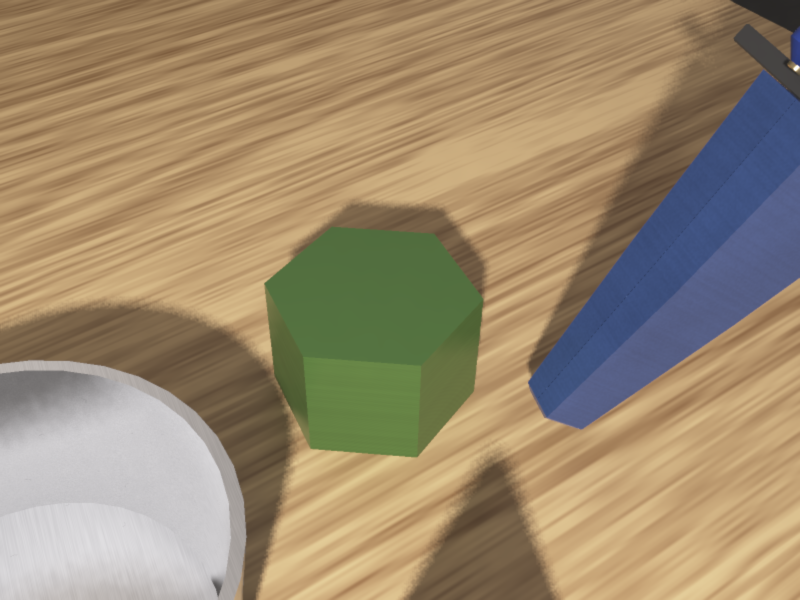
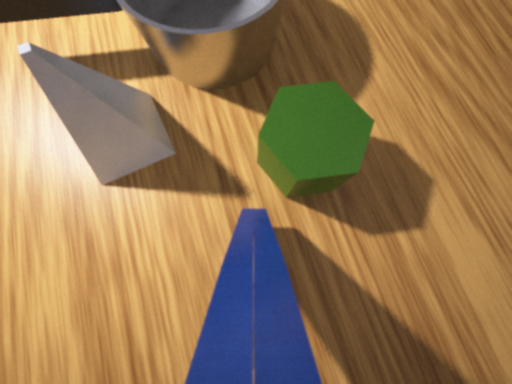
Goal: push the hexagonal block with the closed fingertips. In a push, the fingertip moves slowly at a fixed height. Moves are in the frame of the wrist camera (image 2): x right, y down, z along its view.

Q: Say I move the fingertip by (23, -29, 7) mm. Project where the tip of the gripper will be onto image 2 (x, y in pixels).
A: (287, 175)

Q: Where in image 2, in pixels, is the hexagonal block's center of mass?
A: (308, 144)

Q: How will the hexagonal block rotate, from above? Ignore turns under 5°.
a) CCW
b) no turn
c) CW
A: b
